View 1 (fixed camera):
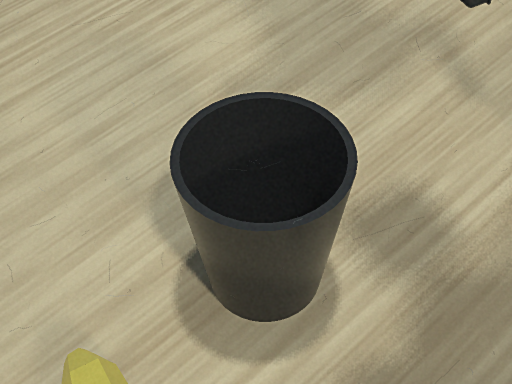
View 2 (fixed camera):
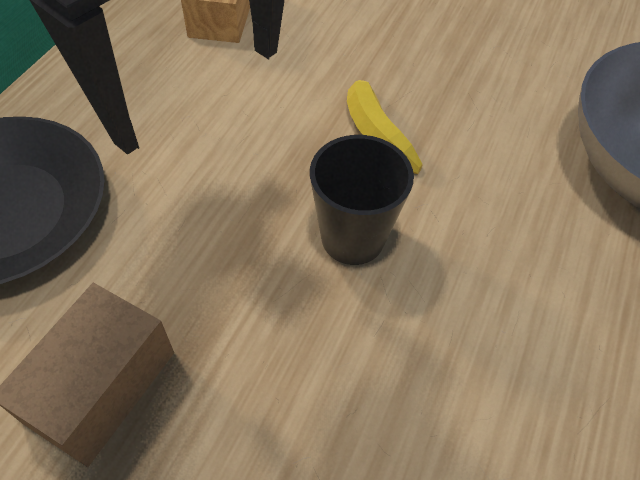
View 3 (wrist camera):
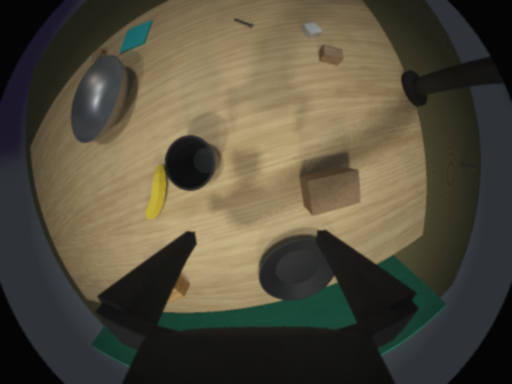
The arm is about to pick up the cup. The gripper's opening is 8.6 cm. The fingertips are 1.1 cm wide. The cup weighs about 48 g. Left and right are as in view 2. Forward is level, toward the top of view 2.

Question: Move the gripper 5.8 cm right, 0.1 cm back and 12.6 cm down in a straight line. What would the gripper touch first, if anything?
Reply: Nothing
